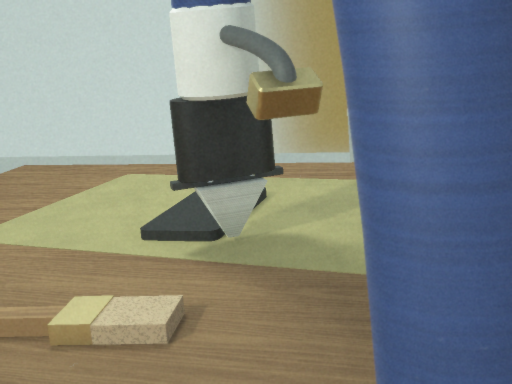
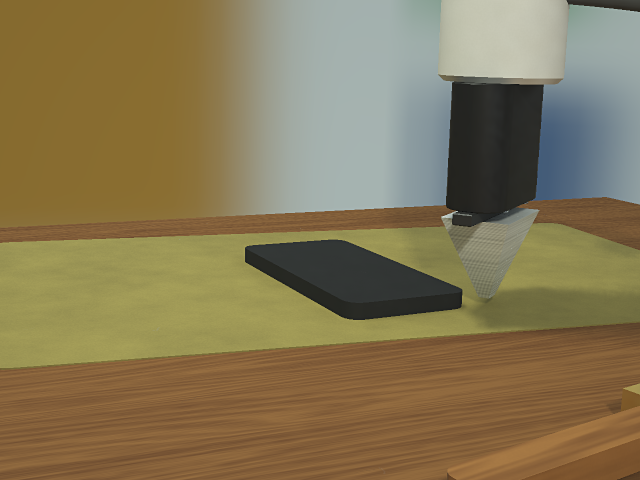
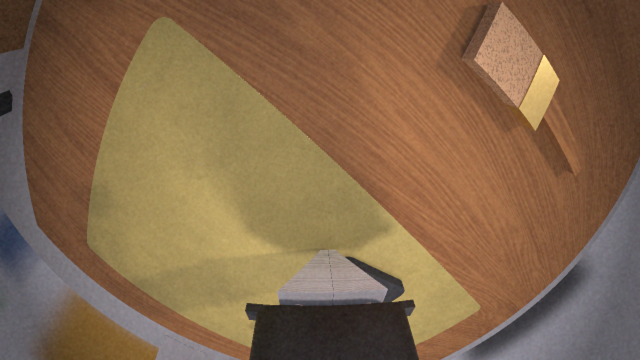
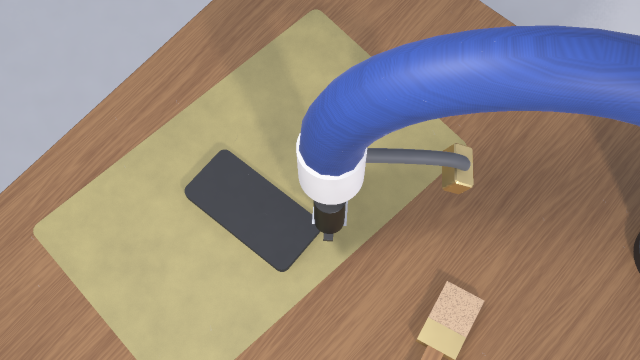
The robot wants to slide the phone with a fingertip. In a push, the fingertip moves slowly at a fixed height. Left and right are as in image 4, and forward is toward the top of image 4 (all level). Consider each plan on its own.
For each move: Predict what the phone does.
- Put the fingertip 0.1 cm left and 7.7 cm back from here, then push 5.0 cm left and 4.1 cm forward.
It slides along with almost no turn.
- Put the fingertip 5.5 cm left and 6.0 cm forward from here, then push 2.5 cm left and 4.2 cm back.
It slides along with almost no turn.
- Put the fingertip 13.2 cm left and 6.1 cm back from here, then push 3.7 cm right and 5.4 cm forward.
It slides along with almost no turn.
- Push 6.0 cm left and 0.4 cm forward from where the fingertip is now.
It slides, and turns clockwise by about 15° (seen from above).
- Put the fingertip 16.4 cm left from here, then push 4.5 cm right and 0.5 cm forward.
It slides, and turns clockwise by about 10° (seen from above).
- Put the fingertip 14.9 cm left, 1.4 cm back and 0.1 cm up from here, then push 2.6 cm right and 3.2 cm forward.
It slides, and turns clockwise by about 15° (seen from above).
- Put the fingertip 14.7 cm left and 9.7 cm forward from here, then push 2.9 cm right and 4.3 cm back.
It slides along with almost no turn.
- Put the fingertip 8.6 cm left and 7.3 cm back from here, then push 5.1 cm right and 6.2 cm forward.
It slides, and turns counterclockwise by about 35° (seen from above).
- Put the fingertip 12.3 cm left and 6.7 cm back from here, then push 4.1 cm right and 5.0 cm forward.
It slides, and turns counterclockwise by about 15° (seen from above).
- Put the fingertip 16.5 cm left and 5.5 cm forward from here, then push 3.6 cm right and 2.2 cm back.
It slides along with almost no turn.
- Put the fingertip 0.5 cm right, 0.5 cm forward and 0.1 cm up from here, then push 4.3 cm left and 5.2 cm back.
It slides, and turns clockwise by about 25° (seen from above).
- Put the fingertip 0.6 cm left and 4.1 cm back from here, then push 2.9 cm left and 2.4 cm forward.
It slides along with almost no turn.
